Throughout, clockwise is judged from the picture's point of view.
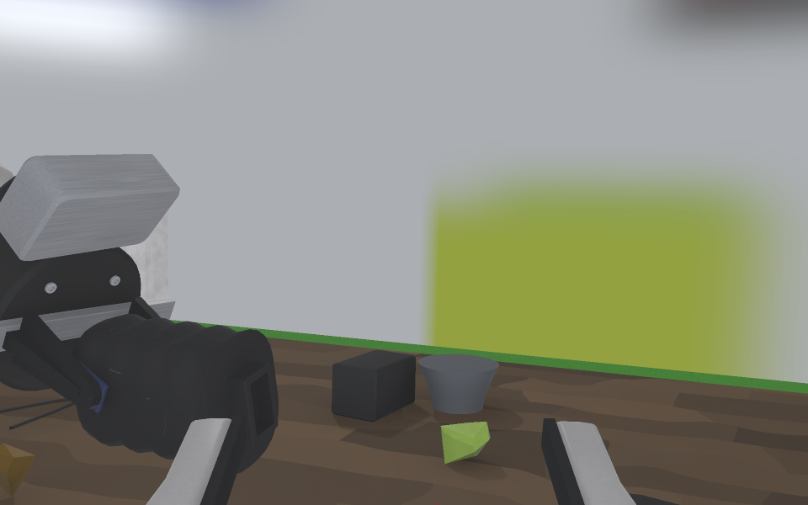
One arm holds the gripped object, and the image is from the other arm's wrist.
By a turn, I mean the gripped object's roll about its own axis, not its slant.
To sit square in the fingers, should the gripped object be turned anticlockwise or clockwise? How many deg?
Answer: clockwise, 13 degrees
